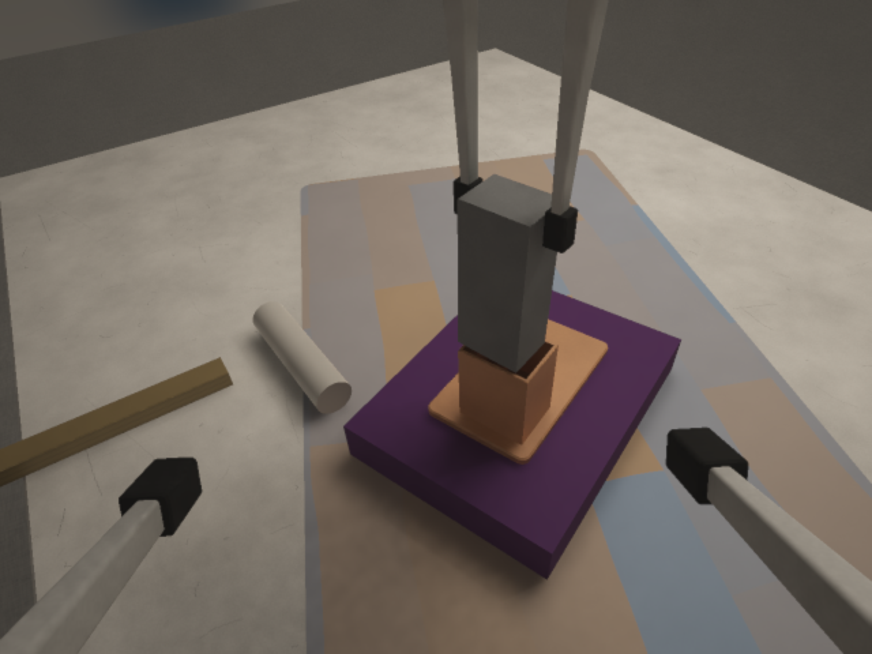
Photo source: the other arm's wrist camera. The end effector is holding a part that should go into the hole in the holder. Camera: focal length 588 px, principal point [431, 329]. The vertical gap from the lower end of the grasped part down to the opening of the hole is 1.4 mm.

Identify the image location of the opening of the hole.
[508, 347]
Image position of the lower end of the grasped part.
[501, 342]
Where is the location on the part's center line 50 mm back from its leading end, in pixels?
[507, 251]
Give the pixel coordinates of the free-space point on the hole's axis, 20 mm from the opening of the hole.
[509, 313]
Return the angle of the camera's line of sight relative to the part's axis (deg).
45 deg
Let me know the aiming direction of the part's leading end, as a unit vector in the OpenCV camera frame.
[0.03, 0.73, 0.69]
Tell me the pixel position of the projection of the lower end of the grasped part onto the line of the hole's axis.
[508, 345]
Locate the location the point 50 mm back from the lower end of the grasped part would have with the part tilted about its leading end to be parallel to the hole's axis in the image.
[505, 250]
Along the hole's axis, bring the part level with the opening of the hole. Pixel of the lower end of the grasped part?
[501, 344]
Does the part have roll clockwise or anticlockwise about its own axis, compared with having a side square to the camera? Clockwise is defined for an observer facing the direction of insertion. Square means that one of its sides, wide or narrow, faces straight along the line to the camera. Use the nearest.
Clockwise
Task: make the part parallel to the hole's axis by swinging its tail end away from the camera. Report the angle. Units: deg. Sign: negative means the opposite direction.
0
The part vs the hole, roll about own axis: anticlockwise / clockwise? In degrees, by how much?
Clockwise, 3 deg
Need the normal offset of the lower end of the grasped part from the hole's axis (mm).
4 mm
